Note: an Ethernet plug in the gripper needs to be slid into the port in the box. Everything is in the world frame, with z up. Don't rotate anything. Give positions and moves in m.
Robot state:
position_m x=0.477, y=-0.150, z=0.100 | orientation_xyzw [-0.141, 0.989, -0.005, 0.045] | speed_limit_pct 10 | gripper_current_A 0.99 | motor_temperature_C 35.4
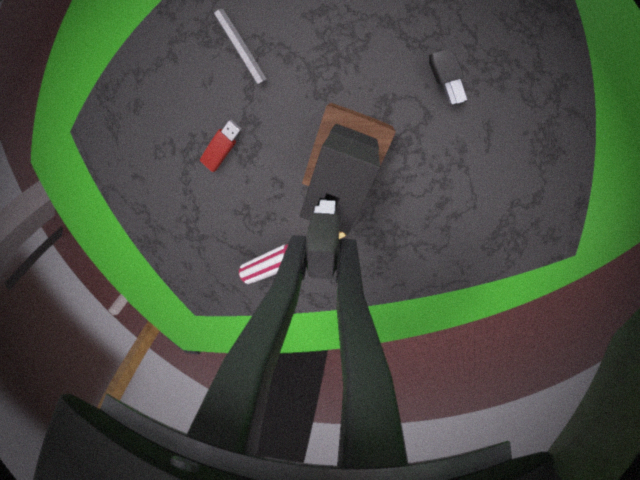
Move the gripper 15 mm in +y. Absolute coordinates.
x=0.477, y=-0.135, z=0.100

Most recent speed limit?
10%

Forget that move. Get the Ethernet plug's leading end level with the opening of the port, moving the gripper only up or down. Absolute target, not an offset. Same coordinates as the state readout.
x=0.477, y=-0.150, z=0.096
